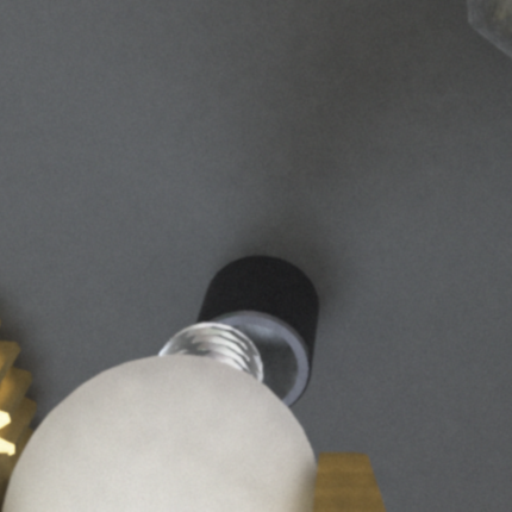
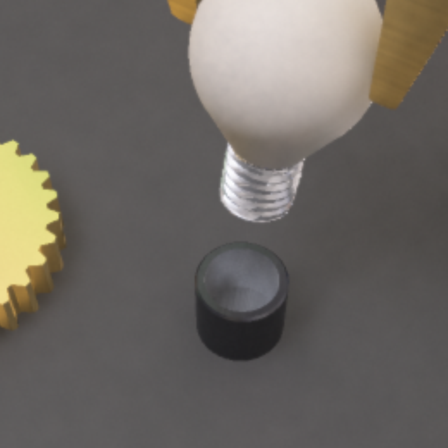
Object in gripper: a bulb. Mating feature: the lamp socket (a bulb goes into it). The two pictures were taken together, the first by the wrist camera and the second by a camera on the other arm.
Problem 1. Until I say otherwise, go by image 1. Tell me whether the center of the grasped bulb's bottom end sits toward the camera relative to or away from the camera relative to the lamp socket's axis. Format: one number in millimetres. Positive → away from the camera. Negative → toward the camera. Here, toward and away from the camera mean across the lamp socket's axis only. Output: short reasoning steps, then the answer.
Image 1: leading end at [210, 369], lamp socket at [248, 367]
Image 2: leading end at [255, 198], lamp socket at [241, 279]
Let g be the gap along the axis, d the offset away from image 1's camera, and s the offset to the right in image 1
s ≈ -4.2 mm
In image 1 it looks 1.0 mm out along the axis: 0.59 g + 0.81 d + 0.02 s = 1.0
In image 2 it looks 13.0 mm out along the axis: 0.55 g - 0.62 d - 0.57 s = 13.0
Solving: g = 11.4 mm, d = -7.0 mm
=> -7.0
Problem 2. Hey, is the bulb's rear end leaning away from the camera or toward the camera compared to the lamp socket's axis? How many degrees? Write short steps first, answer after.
If it were straight, the bulb would be seen about 36° from end-on
It's seen about 27° from end-on
Its rear end leans 36 - 27 = 9° toward the camera, so its leading end points away from the camera
=> Toward, 9°
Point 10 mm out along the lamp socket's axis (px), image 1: [236, 420]
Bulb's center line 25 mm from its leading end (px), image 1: [171, 500]
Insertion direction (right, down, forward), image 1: [0.00, -0.31, 0.95]
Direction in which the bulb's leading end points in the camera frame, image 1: [-0.04, -0.15, 0.99]
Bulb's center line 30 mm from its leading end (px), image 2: [290, 37]
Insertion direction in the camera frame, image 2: [-0.02, 0.49, 0.87]
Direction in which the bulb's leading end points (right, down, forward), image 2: [-0.14, 0.58, 0.80]
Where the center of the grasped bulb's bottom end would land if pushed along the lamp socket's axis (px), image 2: [253, 240]
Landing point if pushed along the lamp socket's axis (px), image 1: [227, 312]
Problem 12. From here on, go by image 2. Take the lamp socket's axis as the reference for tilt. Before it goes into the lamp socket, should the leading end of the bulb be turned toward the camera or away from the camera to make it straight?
away
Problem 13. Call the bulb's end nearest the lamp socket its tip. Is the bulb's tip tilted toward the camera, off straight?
Yes.
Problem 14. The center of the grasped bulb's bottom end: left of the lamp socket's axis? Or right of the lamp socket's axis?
Right
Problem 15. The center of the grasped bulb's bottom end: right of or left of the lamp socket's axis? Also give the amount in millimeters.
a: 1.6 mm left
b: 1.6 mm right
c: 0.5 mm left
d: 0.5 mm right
b
